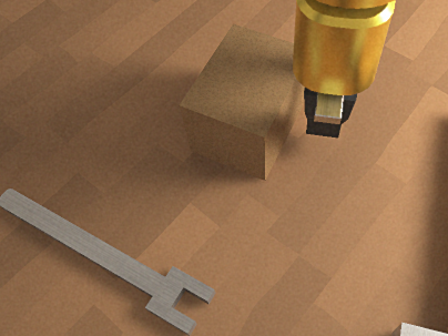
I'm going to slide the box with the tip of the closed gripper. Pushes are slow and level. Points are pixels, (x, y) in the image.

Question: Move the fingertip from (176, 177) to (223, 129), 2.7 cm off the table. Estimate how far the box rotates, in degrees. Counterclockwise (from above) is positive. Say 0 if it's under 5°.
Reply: 0
